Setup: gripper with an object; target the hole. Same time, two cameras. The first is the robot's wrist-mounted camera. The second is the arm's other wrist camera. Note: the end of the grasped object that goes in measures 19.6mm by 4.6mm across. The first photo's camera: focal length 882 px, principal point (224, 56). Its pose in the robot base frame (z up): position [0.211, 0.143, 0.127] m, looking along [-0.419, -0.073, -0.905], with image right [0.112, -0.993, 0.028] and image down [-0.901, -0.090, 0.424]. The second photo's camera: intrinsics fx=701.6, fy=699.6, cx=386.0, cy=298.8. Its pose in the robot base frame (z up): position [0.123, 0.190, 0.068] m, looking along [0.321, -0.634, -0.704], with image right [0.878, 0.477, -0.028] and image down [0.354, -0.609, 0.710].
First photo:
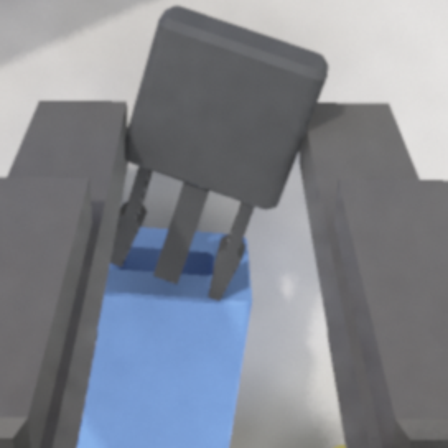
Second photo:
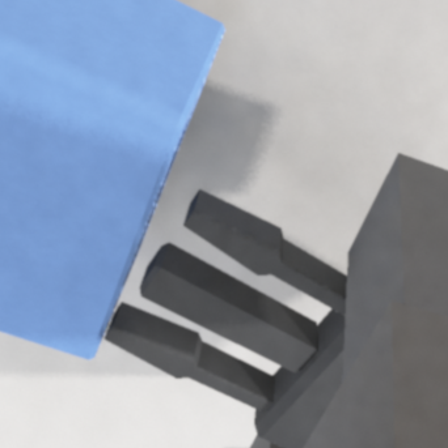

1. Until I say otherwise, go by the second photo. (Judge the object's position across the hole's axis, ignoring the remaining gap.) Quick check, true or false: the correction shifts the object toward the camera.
False

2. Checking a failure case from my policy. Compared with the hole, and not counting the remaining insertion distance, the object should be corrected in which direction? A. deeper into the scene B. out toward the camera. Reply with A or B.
A

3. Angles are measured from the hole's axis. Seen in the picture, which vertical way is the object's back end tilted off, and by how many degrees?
Down, 8°

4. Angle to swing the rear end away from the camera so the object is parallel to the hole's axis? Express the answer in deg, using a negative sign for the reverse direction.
-6

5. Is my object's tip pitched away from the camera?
No.

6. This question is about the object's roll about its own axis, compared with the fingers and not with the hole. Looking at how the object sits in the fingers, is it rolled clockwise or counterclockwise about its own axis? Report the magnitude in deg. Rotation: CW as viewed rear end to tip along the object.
Clockwise, 10 degrees

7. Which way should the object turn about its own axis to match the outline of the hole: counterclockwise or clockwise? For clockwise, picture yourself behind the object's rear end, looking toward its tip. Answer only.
Counterclockwise
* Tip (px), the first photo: (167, 273)
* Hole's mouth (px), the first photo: (148, 259)
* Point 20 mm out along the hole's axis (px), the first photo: (158, 151)
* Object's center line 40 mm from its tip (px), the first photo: (243, 45)
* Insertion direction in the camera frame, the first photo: [-0.11, 0.90, 0.42]
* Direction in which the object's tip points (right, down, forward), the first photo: [-0.28, 0.87, 0.41]
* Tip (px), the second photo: (150, 266)
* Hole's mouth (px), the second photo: (155, 203)
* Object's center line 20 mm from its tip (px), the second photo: (323, 356)
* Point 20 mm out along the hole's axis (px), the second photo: (341, 278)
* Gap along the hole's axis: 1.7 mm
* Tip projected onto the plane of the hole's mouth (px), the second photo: (132, 259)
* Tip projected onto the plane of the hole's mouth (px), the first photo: (166, 282)
